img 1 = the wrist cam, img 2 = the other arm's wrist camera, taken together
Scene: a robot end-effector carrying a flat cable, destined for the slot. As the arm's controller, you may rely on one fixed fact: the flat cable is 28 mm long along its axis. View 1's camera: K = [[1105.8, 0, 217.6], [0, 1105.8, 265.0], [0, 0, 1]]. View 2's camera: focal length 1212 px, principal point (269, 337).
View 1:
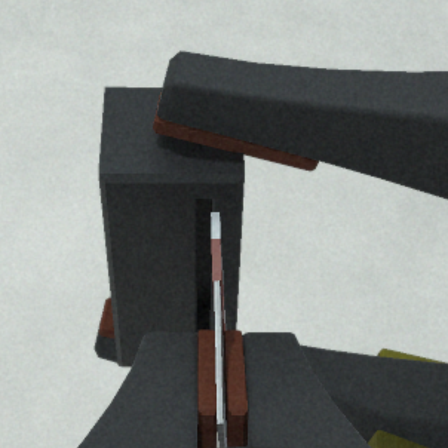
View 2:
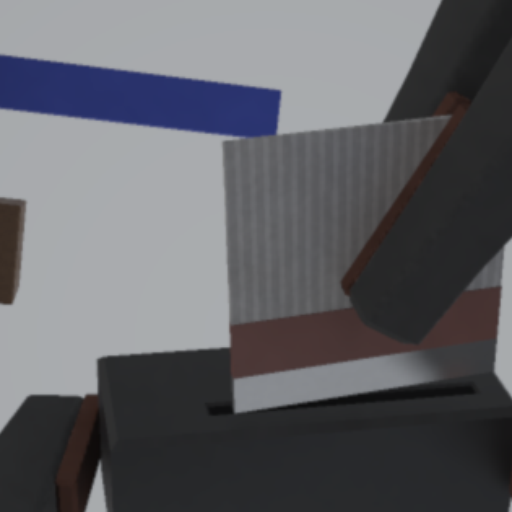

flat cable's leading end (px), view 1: (219, 276)
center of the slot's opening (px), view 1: (204, 270)
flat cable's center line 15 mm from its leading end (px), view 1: (221, 376)
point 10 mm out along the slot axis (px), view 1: (204, 332)
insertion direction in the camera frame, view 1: [-0.01, -0.79, 0.61]
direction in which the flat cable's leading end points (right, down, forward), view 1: [-0.02, -0.82, 0.57]
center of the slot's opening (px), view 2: (344, 398)
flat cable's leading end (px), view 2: (366, 389)
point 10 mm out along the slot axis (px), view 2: (351, 313)
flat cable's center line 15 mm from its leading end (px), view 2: (369, 257)
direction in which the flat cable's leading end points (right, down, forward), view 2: [0.02, 0.86, 0.51]
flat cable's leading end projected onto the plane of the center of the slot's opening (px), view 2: (364, 407)
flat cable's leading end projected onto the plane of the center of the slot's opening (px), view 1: (218, 263)

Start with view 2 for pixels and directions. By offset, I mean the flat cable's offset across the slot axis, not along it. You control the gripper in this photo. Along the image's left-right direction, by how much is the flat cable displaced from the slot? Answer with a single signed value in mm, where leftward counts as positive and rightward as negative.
-2.1 mm

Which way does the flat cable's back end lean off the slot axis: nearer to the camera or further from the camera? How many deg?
1 deg nearer

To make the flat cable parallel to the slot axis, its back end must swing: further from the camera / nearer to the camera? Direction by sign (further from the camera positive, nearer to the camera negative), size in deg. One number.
1

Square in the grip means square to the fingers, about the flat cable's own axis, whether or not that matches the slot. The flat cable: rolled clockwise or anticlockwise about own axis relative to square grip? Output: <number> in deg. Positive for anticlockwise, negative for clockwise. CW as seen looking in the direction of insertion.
3

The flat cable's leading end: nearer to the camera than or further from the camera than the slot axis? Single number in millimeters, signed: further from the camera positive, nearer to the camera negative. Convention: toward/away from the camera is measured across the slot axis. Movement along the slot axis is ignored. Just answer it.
-1.4

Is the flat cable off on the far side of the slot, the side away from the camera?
No

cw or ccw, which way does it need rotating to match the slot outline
cw

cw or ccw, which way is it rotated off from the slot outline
ccw

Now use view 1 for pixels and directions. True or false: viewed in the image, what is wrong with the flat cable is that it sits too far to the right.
True
